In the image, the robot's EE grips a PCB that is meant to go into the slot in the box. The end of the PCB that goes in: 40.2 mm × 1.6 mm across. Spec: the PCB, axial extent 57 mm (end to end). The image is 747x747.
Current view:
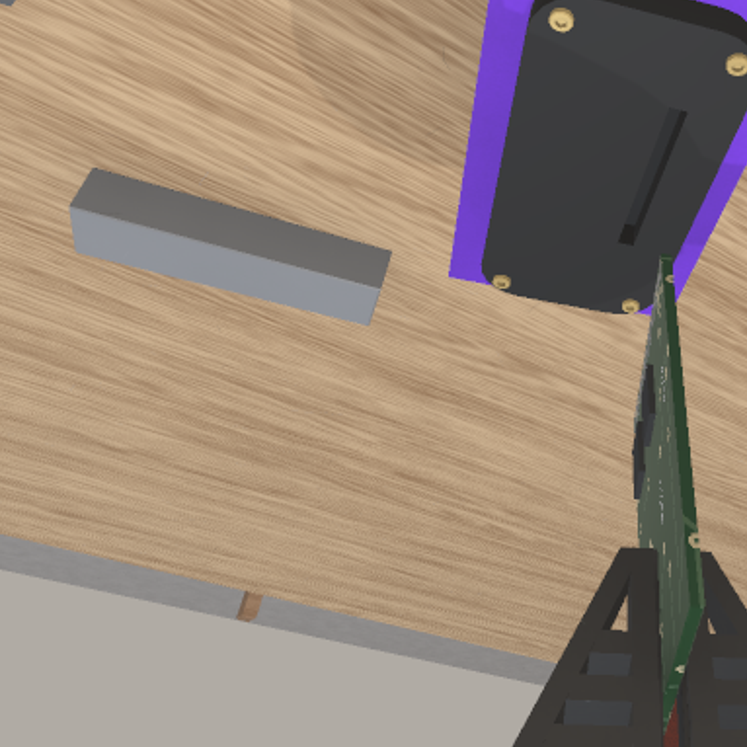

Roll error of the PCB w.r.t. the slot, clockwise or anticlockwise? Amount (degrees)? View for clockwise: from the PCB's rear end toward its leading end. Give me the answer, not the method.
anticlockwise, 8 degrees
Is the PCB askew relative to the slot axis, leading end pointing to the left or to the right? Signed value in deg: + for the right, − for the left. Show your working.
Leading end at (650, 343)
50 mm back along its center line: (668, 636)
If it were straight, that would be at (634, 663)
The difference has a component of 31.6 px to the right
At about 7.8 px/mm, that's 31.6 / 7.8 = 4.1 mm
Its rear end leans asin(4.1 / 50) = 5° that way, so its leading end points to the left
Answer: -5
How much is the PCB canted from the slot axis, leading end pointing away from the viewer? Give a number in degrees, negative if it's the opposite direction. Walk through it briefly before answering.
If it were straight, the PCB would be seen about 57° from end-on
It's seen about 46° from end-on
Its rear end leans 57 - 46 = 11° toward the viewer, so its leading end points away from the viewer
Answer: 11
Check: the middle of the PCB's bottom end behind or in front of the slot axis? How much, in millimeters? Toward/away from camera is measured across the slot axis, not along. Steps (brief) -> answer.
Leading end at (650, 343), slot at (649, 182)
Gap along the axis ≈ 44.3 mm
Pushed straight in, it lands at (660, 157)
Its miss has a component of 26.3 px toward the viewer
Scale that way ≈ 3.43 px/mm
Offset = 26.3 / 3.43 = 7.7 mm
Answer: in front, 7.7 mm
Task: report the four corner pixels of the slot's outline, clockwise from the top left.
(669, 107), (688, 111), (633, 245), (617, 242)
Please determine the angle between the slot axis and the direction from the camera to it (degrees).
47 degrees
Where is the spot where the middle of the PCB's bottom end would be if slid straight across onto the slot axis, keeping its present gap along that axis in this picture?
(638, 366)
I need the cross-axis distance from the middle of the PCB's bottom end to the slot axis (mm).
7.9 mm
